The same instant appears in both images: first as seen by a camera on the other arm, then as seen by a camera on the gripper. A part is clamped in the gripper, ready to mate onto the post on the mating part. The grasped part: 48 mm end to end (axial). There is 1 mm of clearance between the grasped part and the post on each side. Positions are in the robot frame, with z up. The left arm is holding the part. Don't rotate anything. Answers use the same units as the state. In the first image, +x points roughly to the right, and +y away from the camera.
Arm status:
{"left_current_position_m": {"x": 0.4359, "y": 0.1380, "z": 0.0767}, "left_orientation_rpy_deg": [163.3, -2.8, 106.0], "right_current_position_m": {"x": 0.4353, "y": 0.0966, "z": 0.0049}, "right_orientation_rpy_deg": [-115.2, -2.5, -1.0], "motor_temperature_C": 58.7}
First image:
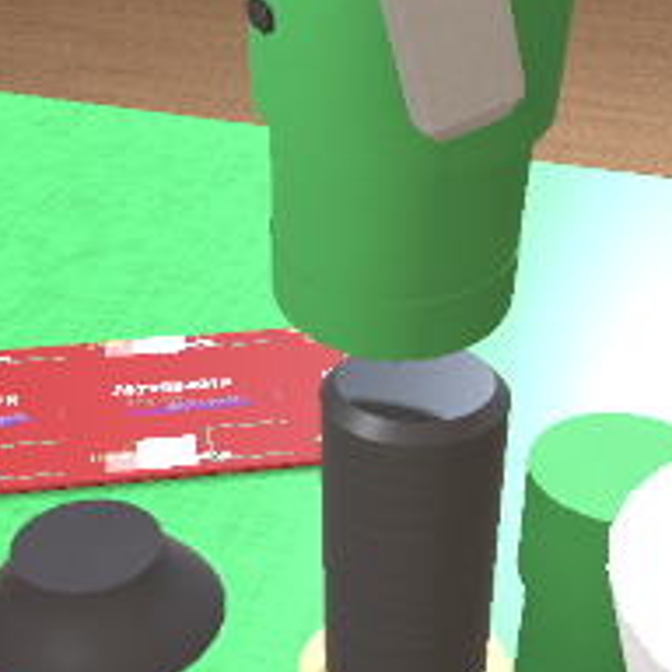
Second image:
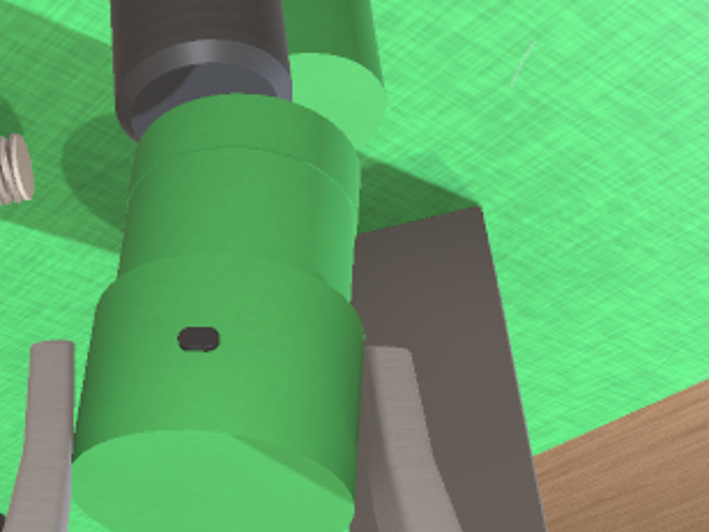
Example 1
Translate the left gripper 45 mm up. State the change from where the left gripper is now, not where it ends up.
{"x": 0.0000, "y": 0.0000, "z": 0.0450}
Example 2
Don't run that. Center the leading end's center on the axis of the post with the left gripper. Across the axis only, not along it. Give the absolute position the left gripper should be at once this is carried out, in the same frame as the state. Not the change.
{"x": 0.4388, "y": 0.1341, "z": 0.0767}
